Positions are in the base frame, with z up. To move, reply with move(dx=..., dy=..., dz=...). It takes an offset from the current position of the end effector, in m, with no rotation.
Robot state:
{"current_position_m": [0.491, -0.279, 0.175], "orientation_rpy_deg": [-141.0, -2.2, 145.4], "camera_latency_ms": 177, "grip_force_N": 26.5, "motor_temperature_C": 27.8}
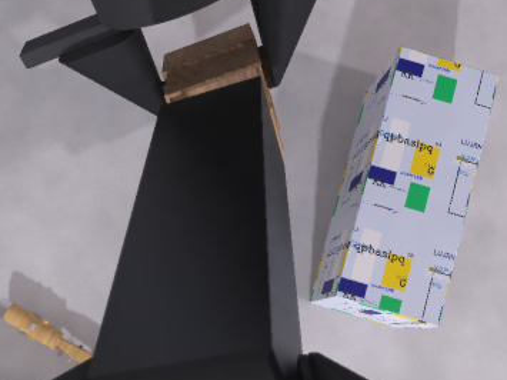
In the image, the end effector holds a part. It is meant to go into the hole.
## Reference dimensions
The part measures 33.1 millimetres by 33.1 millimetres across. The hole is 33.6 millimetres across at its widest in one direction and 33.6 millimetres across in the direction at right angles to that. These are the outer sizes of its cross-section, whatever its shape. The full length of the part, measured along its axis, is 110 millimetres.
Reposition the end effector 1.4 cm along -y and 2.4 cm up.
move(dx=0.000, dy=-0.014, dz=0.024)
